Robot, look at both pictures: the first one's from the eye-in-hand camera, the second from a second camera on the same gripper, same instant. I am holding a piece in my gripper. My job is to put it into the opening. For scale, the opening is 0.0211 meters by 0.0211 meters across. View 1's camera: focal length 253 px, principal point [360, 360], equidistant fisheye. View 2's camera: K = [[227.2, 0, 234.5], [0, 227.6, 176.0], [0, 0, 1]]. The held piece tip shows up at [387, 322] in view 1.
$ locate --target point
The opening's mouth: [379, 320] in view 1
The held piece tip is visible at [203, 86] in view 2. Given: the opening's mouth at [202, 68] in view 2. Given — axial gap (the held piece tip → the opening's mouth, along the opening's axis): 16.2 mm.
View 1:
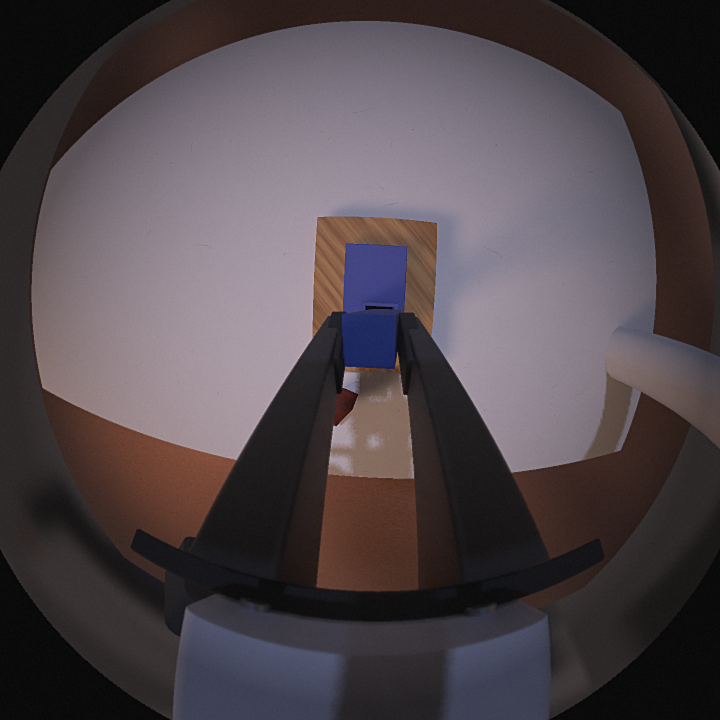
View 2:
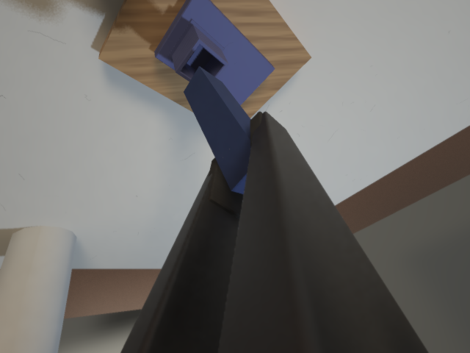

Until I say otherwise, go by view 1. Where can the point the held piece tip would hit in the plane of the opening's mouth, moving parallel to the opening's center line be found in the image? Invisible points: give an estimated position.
[385, 320]
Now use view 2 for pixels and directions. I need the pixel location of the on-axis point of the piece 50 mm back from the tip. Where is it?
[230, 129]
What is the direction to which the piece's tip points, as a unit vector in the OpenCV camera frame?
[-0.36, -0.68, 0.63]
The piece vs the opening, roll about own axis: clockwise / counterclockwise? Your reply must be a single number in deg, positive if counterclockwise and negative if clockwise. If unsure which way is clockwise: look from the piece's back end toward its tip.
+2
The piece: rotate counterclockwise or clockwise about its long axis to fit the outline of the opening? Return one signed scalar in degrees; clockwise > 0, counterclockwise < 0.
+2
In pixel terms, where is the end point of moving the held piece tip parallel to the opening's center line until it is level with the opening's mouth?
[198, 74]
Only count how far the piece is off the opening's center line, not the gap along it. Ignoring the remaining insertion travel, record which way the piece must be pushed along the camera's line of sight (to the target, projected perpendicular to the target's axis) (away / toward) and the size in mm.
Toward, 2.7 mm
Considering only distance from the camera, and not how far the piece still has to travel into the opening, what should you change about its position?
Move it closer to the camera
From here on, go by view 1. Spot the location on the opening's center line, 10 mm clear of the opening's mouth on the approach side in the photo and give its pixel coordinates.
[379, 321]
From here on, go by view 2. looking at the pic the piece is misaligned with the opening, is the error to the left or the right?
to the left
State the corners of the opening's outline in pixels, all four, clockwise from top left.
[199, 45], [224, 65], [205, 88], [180, 71]
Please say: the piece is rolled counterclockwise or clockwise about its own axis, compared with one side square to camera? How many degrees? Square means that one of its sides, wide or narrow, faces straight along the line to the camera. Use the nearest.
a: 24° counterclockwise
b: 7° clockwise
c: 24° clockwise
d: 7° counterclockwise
a
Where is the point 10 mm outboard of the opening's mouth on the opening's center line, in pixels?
[205, 76]
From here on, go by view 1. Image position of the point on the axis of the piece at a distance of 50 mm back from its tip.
[379, 330]
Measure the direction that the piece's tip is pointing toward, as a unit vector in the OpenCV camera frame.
[0.18, -0.22, 0.96]
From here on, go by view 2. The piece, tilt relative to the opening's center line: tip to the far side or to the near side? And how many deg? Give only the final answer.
far side, 4°
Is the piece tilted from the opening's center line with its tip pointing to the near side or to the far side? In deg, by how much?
far side, 4°
